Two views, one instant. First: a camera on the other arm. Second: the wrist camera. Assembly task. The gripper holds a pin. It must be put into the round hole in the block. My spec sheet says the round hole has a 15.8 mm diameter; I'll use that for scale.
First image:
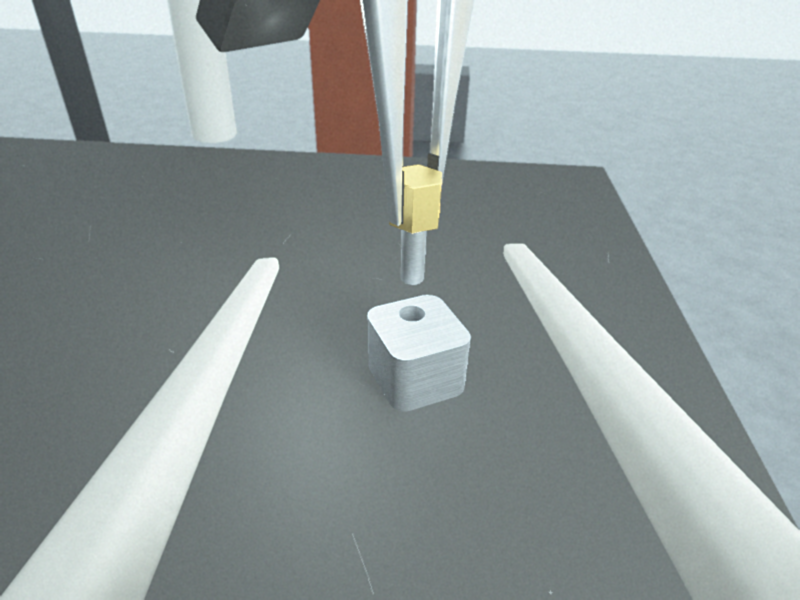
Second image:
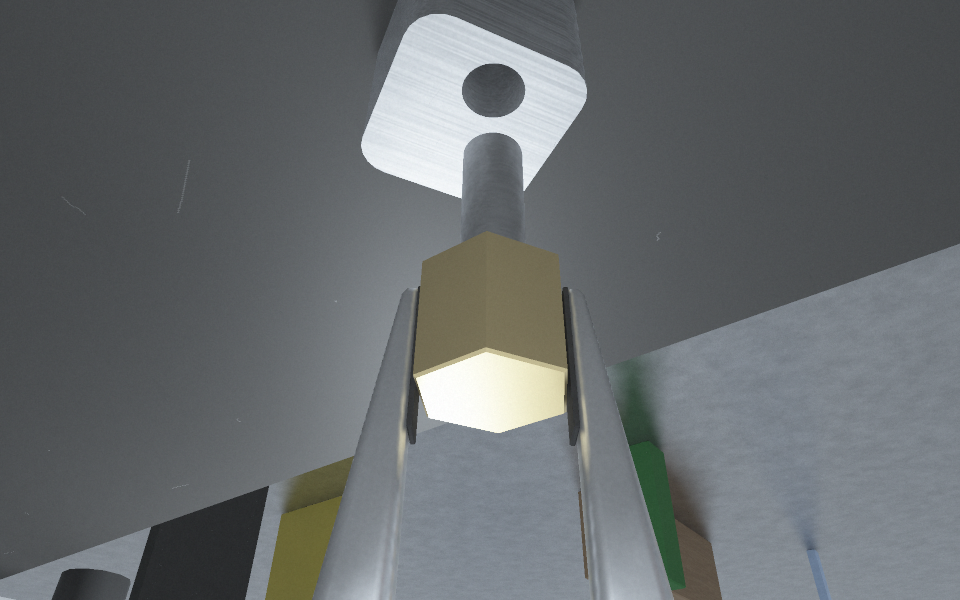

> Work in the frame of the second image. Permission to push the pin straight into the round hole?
Yes. It's lined up and straight, so slide it straight in.

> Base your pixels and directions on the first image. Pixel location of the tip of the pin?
(412, 279)

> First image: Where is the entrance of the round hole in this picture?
(411, 313)

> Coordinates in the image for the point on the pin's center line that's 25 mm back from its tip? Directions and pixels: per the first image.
(413, 240)

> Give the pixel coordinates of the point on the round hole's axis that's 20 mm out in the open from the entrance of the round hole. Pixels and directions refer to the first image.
(413, 285)

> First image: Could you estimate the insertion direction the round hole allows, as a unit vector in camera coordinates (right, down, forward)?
[-0.02, 0.81, 0.58]

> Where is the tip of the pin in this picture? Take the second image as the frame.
(492, 152)

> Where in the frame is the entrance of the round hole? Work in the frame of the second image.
(493, 91)

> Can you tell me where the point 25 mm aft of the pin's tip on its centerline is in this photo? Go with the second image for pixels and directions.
(492, 234)

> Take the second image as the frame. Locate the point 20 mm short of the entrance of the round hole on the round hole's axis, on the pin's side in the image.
(493, 144)

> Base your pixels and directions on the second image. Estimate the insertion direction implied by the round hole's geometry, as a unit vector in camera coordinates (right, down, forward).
[0.01, -0.79, 0.61]

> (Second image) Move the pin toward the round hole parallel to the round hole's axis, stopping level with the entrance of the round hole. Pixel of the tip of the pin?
(492, 88)

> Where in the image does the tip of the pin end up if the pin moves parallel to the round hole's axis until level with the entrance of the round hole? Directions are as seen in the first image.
(410, 313)

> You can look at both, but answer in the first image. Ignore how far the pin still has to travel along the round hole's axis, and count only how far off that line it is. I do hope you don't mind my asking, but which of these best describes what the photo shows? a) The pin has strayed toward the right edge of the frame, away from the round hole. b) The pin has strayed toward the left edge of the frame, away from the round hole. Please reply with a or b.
b
